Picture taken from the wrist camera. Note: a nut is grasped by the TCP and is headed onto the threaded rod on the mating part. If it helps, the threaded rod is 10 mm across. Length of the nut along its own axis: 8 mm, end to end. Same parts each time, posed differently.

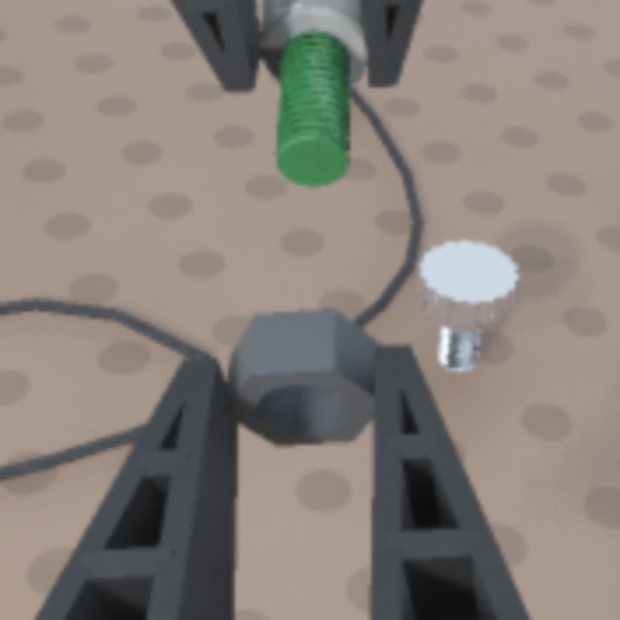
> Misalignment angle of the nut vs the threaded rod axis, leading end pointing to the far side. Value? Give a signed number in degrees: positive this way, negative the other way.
0
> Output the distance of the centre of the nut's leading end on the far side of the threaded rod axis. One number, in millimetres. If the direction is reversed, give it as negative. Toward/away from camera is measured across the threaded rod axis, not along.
0
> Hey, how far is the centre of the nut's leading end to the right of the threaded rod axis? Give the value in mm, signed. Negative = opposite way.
0
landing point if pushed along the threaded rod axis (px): (312, 163)
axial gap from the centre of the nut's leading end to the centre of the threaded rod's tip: 30 mm

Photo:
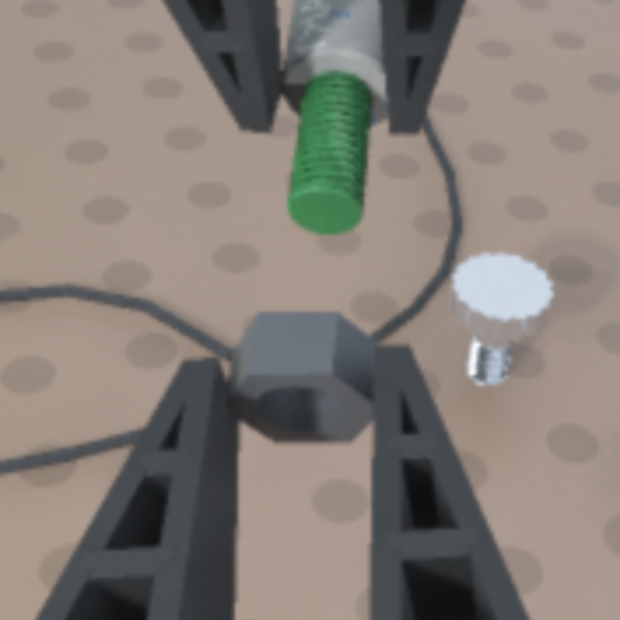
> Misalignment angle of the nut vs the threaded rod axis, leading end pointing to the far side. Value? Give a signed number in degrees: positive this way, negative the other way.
0
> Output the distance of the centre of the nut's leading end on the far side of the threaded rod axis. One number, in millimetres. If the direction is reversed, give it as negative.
0
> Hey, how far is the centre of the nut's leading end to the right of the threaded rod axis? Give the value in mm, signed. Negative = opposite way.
0
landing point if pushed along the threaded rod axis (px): (325, 212)
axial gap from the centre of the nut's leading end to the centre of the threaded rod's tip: 21 mm
